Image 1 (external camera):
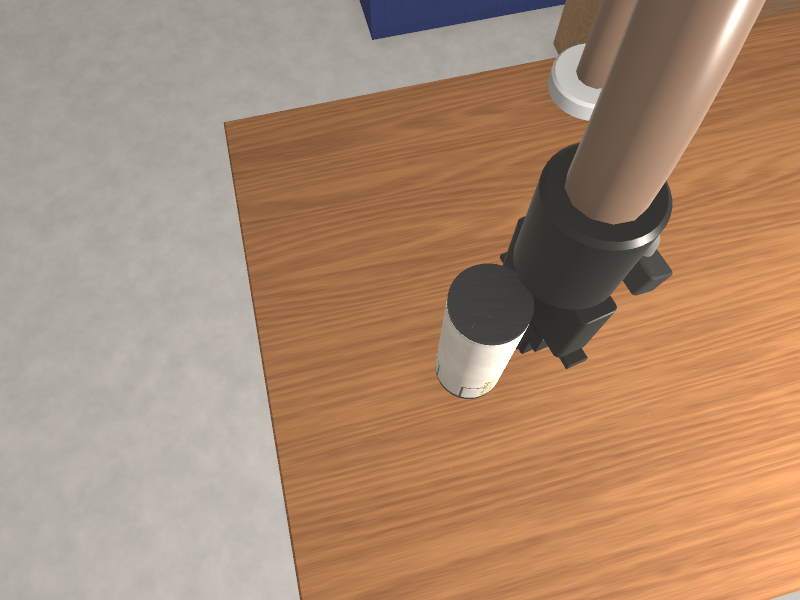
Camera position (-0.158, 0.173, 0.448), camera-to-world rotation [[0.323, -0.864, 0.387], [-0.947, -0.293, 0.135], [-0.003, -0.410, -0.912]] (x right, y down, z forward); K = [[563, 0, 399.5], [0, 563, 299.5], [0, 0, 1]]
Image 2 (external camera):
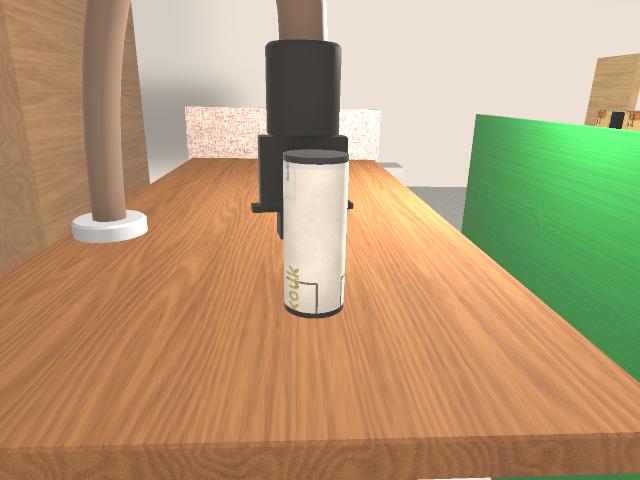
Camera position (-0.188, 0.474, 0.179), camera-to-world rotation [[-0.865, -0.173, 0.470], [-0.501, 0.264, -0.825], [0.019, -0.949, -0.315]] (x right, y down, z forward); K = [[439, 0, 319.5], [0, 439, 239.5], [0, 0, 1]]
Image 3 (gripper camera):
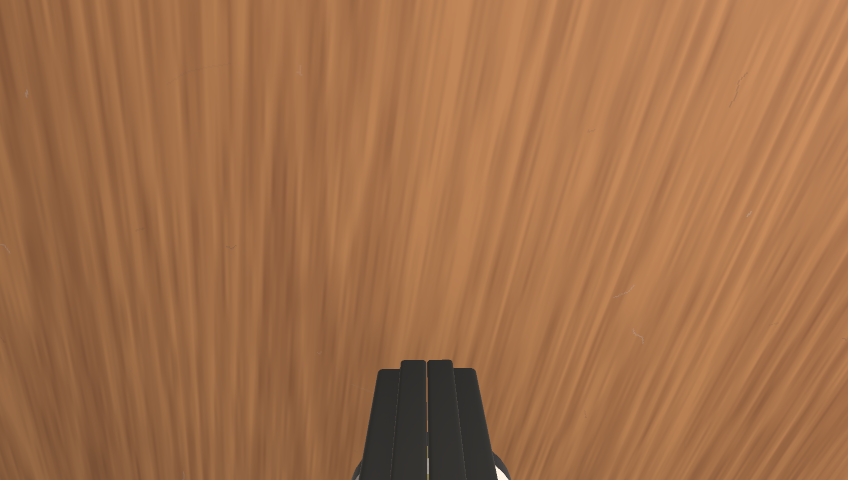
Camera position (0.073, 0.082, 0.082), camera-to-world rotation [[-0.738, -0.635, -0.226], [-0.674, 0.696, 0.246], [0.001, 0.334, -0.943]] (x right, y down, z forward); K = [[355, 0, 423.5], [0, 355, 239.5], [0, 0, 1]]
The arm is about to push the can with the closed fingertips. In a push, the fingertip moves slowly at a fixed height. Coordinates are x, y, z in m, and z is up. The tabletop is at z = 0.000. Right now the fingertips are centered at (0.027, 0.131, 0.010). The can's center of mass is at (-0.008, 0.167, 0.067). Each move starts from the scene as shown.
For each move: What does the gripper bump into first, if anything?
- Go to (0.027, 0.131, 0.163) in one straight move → Nothing
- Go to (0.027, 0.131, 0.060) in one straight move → Nothing
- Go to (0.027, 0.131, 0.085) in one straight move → Nothing
